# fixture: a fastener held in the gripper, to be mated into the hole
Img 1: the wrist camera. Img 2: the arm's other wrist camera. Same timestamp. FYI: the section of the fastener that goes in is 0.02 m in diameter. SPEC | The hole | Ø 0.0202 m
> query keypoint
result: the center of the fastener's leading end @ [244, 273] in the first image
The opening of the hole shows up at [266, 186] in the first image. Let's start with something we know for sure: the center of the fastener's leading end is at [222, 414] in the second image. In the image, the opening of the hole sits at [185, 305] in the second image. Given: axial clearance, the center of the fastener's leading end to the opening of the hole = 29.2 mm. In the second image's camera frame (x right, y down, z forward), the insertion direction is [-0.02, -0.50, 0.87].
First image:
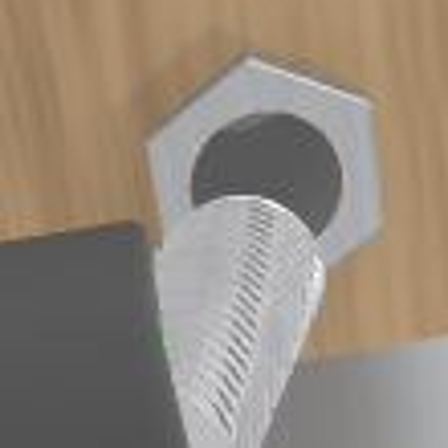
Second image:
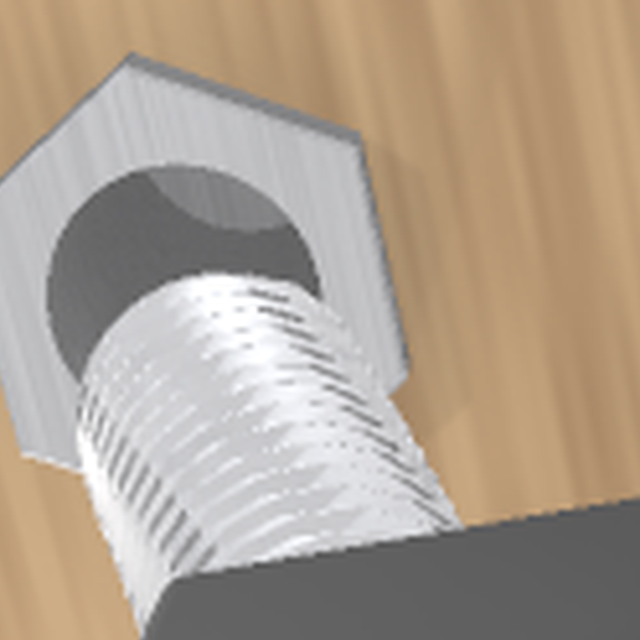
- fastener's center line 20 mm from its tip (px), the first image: [214, 326]
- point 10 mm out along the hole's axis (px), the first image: [272, 211]
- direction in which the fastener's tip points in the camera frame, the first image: [0.24, -0.43, 0.87]
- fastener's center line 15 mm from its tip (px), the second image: [263, 502]
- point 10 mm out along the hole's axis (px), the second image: [172, 345]
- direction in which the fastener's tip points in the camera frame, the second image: [-0.26, -0.54, 0.80]
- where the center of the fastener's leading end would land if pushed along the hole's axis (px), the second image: [252, 290]
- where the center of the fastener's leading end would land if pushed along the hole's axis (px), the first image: [228, 194]

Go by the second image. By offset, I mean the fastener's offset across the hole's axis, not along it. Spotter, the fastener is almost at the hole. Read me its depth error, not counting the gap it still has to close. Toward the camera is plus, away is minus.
+2.6 mm

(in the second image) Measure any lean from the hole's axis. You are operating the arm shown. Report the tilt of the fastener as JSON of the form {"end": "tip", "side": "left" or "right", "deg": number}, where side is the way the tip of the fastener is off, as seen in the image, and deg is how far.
{"end": "tip", "side": "left", "deg": 14.4}

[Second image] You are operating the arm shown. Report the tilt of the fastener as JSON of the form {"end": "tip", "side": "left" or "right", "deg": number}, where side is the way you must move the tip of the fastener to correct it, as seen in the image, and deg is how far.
{"end": "tip", "side": "right", "deg": 14.4}

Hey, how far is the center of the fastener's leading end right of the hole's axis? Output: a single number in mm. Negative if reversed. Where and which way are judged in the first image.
-5.1

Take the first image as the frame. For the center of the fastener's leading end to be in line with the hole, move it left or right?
right

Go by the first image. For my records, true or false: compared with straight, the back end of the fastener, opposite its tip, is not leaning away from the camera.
True

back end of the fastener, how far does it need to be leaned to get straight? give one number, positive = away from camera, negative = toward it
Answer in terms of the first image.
+7.4°
